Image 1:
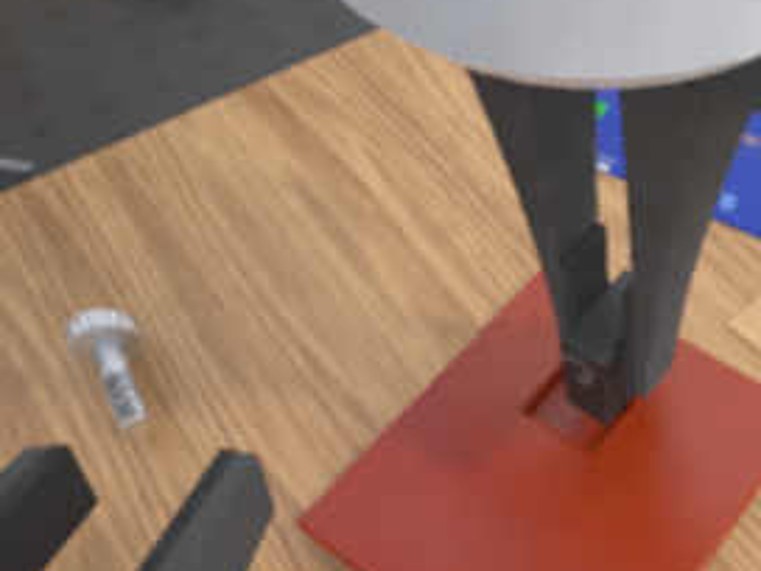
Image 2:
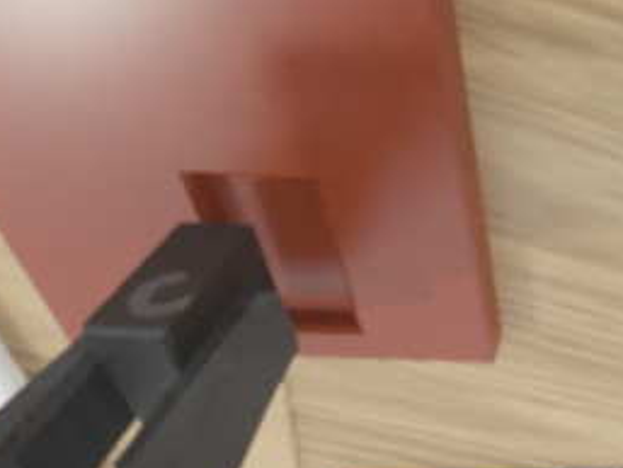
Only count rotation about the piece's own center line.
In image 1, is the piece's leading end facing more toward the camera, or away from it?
Away

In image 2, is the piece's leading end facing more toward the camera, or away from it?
Away

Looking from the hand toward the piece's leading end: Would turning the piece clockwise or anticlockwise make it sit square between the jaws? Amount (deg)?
Anticlockwise, 1°
